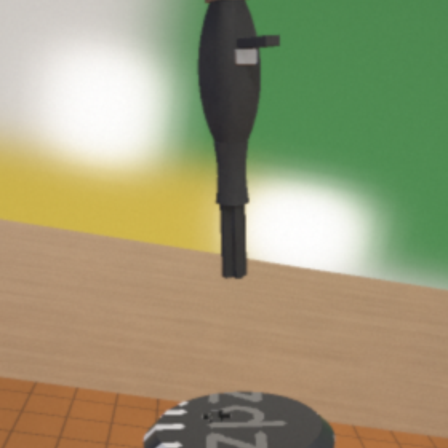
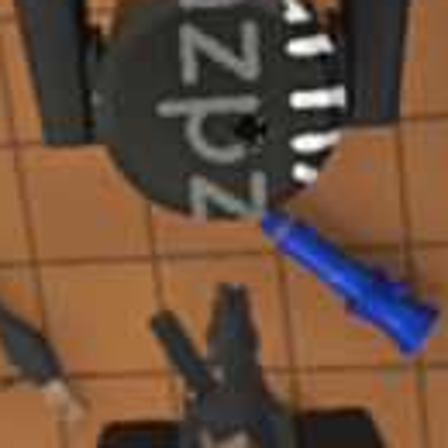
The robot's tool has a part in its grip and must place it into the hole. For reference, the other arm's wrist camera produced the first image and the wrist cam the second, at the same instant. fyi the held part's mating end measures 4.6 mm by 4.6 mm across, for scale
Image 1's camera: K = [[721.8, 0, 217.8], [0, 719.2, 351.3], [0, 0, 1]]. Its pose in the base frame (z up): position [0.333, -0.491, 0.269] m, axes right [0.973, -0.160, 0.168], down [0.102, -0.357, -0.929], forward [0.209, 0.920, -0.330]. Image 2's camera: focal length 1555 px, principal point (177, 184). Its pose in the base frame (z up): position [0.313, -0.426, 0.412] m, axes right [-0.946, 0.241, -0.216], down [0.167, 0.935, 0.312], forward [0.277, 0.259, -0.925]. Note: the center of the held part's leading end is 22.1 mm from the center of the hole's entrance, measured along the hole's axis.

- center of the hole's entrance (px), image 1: (216, 415)
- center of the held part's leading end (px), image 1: (234, 276)
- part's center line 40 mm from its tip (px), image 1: (228, 47)
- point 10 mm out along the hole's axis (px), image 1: (214, 364)
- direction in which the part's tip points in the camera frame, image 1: [0.04, 0.93, 0.35]
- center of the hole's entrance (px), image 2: (250, 131)
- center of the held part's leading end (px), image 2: (230, 296)
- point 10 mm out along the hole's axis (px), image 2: (253, 152)
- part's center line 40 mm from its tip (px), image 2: (237, 439)
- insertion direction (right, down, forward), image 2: [0.01, -0.30, 0.95]
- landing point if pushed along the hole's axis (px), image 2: (226, 237)
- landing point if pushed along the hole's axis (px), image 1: (238, 383)
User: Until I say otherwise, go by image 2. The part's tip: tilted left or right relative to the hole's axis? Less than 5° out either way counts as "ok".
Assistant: ok
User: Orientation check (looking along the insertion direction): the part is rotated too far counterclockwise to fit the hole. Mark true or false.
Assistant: True
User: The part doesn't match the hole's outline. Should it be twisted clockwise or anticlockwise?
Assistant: clockwise
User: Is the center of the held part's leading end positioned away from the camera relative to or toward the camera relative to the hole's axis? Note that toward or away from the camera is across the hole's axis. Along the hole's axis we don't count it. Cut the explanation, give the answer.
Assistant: away
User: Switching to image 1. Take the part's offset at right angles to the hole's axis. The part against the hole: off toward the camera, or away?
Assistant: away
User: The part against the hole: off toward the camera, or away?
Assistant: away
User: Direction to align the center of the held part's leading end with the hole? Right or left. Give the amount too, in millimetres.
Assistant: left, 4.4 mm
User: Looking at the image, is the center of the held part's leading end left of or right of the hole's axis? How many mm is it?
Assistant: right, 4.4 mm
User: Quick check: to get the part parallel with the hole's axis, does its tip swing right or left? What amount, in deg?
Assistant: 0°
